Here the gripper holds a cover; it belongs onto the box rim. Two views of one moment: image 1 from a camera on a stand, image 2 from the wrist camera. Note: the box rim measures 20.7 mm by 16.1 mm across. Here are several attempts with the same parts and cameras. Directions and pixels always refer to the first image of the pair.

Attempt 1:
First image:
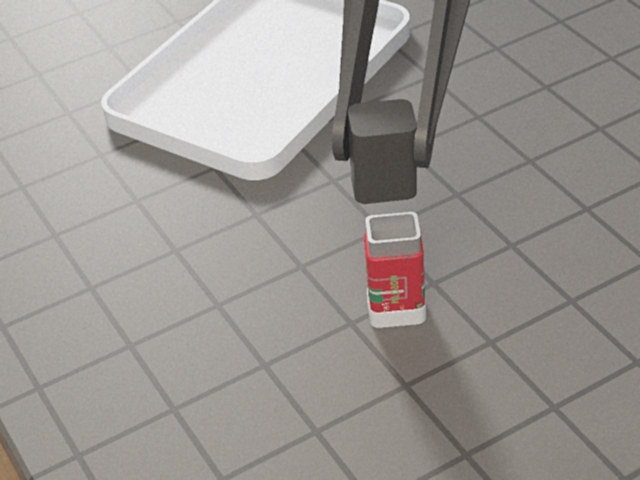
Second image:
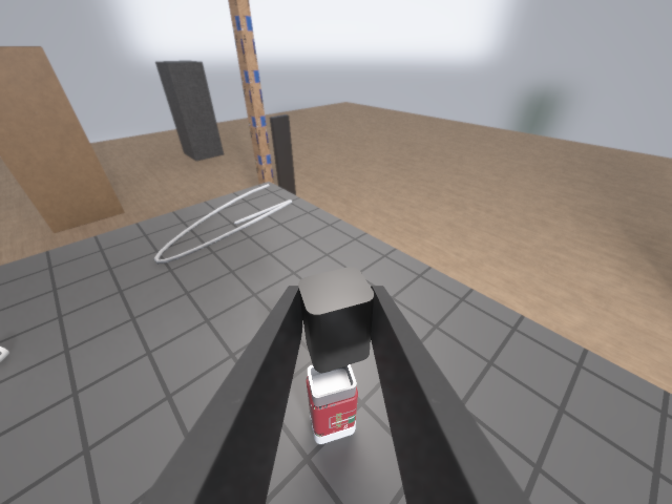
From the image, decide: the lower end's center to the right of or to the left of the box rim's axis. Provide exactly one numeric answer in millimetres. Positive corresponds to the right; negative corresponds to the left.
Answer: -2.8
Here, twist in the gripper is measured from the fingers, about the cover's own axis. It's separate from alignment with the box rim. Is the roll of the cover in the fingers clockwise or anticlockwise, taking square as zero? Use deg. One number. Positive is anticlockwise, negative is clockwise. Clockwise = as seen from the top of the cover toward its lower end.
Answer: 18.5
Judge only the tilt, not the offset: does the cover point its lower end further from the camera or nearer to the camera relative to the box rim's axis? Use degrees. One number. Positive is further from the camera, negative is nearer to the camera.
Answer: 1.0
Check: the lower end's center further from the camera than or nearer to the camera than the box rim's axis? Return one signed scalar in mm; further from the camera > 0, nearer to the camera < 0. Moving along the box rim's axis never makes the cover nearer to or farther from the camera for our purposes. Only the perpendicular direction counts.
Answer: -0.1

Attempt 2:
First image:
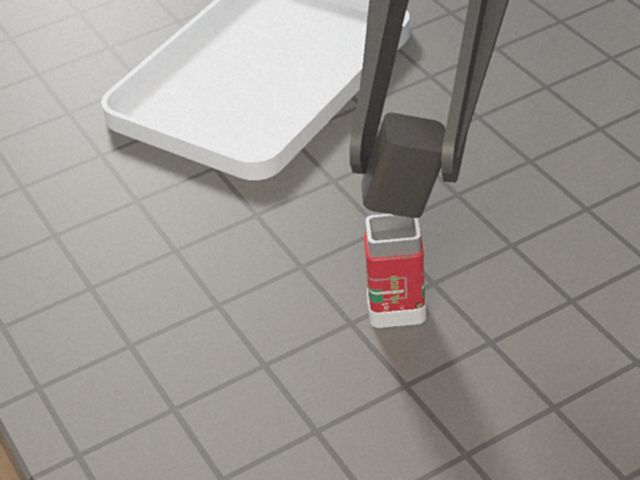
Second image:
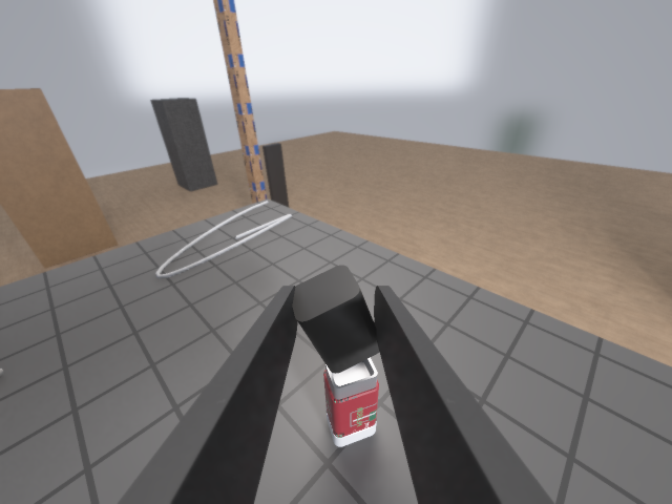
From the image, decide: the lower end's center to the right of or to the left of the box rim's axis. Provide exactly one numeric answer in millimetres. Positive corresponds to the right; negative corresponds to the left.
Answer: -0.1
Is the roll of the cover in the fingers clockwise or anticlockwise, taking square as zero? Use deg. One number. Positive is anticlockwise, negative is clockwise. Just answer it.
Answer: 18.1
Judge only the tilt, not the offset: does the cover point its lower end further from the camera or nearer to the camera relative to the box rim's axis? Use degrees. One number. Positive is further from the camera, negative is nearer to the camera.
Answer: -0.8
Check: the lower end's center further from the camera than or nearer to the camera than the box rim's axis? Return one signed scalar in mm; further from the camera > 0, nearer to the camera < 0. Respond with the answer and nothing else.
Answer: 0.1

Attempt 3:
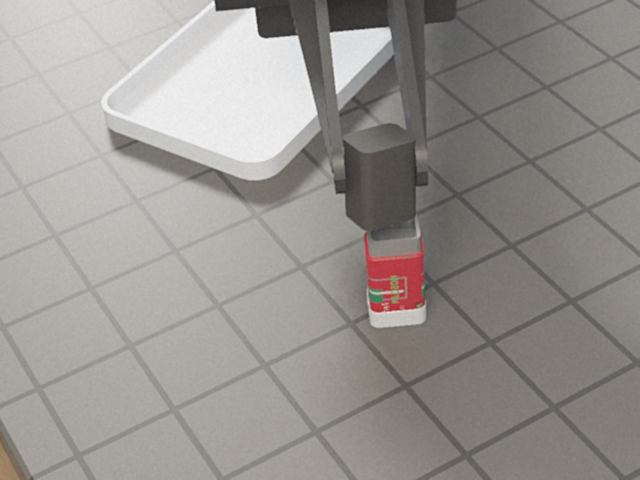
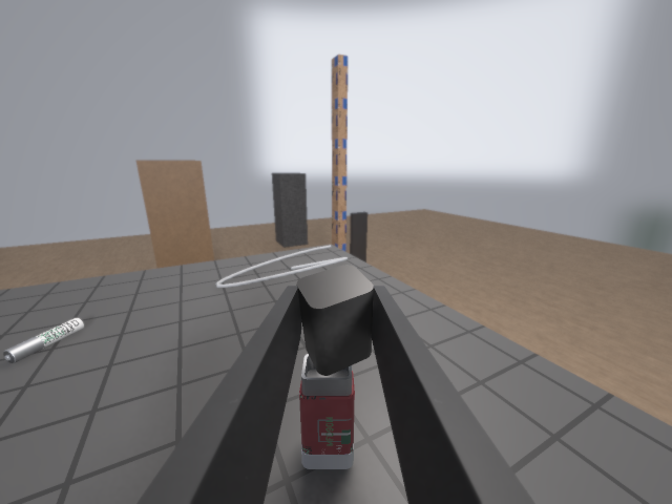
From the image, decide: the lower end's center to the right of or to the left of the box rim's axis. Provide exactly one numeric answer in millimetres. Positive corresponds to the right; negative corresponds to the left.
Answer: -4.6
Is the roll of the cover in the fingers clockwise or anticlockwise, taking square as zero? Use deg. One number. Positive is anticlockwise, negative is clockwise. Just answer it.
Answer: 25.8
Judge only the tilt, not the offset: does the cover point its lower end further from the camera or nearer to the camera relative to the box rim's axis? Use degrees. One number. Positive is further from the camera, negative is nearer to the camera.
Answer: -13.1
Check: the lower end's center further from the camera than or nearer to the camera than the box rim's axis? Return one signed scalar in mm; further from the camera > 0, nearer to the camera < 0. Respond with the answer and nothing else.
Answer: -1.0

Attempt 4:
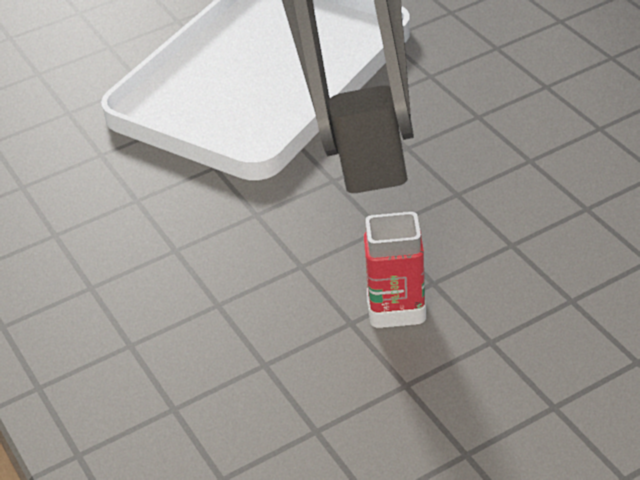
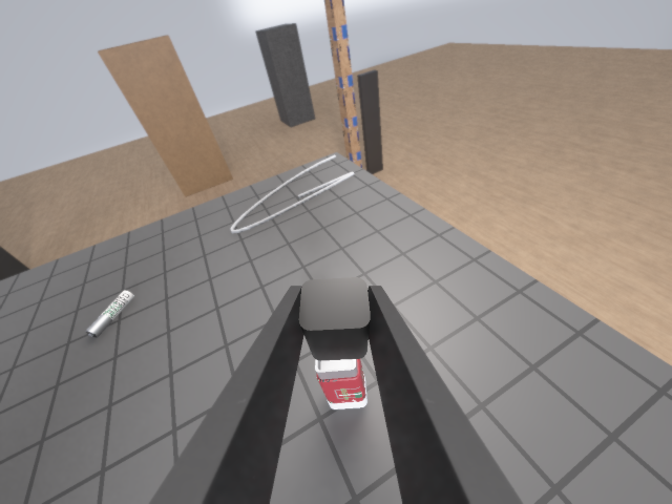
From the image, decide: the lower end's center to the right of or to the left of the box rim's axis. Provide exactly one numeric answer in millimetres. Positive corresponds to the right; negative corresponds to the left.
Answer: -5.7
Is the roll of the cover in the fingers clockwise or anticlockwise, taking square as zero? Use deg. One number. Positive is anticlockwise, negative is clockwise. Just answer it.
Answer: 1.6
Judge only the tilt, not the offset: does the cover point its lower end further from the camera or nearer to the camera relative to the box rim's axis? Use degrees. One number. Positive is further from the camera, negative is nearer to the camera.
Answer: -9.9
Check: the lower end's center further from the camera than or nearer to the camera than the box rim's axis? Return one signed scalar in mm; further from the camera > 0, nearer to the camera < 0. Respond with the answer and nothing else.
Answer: 3.6

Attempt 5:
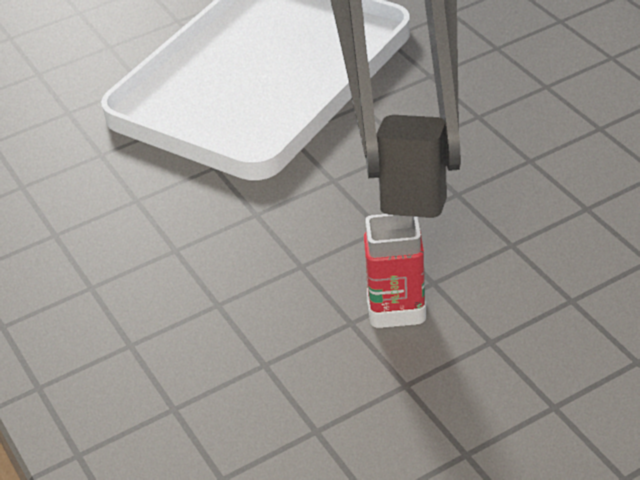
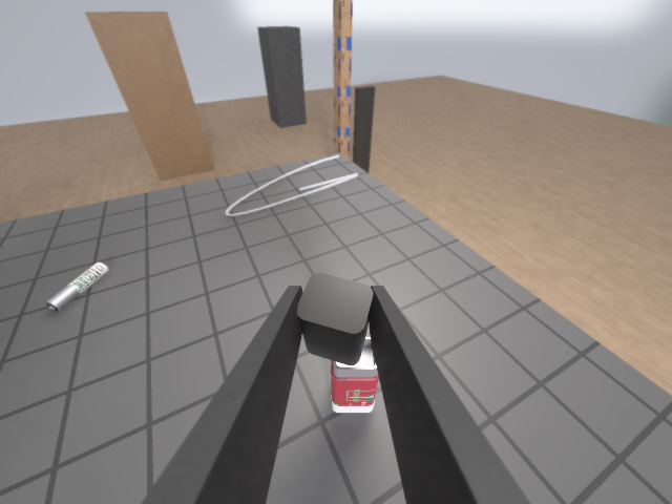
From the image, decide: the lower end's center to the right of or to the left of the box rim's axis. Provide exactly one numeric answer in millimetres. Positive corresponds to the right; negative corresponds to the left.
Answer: 8.6
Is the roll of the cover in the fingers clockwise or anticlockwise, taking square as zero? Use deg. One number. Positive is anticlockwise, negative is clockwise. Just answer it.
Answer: -17.2
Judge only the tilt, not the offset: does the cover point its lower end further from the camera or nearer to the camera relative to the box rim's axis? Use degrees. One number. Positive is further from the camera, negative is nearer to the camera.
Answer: -10.4
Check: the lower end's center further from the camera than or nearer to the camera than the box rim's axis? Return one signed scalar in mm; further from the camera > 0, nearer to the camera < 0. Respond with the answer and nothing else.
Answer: 0.5

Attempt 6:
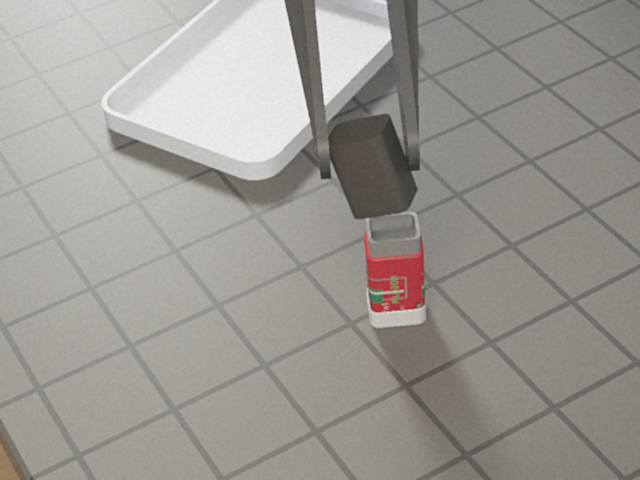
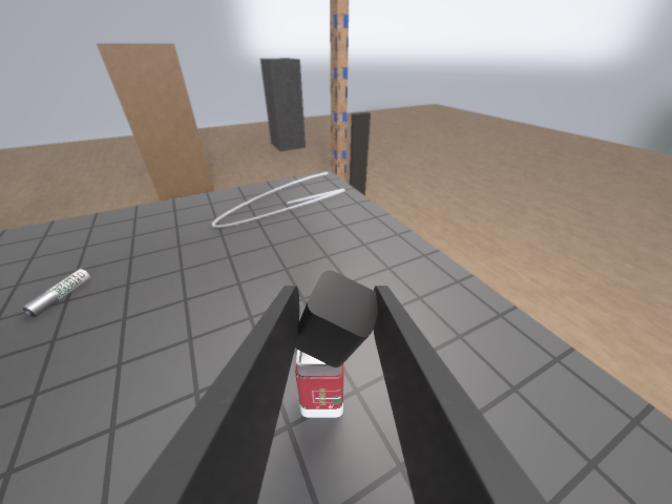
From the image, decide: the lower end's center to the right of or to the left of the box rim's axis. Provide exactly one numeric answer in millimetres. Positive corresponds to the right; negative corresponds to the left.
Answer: -2.3
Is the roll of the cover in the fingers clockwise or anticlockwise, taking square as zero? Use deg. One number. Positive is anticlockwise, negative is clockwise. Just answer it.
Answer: -21.0
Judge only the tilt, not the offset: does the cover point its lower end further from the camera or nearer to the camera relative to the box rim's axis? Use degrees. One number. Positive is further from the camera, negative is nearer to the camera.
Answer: -13.5
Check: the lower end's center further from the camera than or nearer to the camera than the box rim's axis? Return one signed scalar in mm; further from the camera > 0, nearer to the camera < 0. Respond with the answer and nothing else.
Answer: 1.6
